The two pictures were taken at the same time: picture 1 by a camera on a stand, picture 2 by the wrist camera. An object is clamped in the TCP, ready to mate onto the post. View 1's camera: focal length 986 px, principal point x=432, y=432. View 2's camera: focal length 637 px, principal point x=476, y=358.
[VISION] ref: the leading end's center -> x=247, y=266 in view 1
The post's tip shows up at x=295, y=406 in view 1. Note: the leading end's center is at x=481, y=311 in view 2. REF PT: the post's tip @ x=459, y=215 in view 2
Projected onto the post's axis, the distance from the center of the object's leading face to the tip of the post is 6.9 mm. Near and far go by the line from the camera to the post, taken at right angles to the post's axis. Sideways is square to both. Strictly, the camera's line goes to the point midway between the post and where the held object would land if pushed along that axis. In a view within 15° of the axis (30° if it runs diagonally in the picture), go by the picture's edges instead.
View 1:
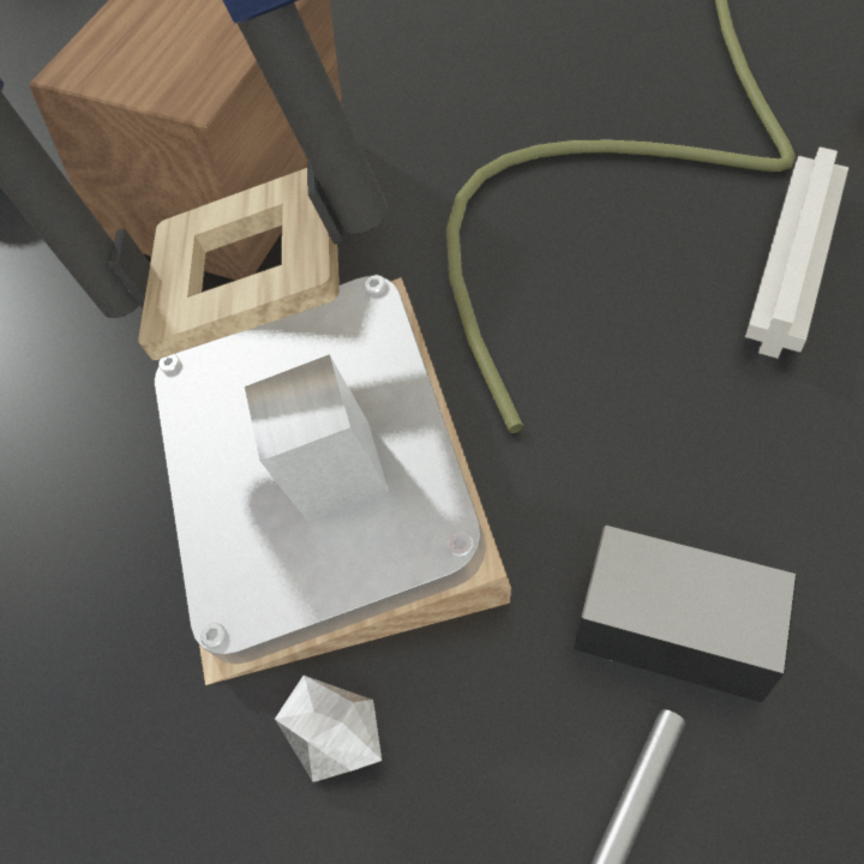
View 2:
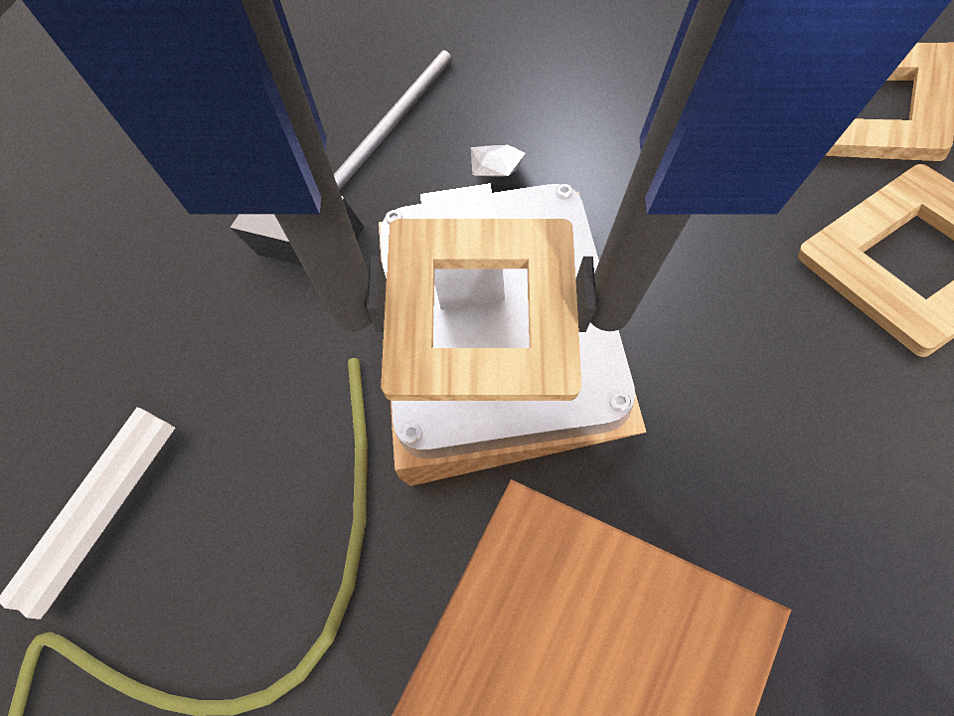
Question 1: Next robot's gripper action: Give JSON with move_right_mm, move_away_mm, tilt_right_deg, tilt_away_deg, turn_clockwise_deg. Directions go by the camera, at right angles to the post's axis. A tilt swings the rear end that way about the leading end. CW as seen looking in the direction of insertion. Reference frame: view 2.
{"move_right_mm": -2.1, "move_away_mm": 39.2, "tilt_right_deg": -3, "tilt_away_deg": 11, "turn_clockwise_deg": -8}
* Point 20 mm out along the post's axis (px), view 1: x=262, y=356
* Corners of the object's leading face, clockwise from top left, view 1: x=168, y=238, x=335, y=179, x=340, y=299, x=150, y=363
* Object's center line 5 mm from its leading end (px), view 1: x=237, y=251
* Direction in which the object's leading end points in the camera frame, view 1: [0.33, 0.61, 0.72]
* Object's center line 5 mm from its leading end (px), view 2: x=481, y=303
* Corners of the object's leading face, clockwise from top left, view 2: x=392, y=230, x=569, y=230, x=578, y=401, x=383, y=401
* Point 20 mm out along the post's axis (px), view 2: x=451, y=163
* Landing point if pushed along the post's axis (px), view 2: x=483, y=325
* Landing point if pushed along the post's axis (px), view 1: x=257, y=284
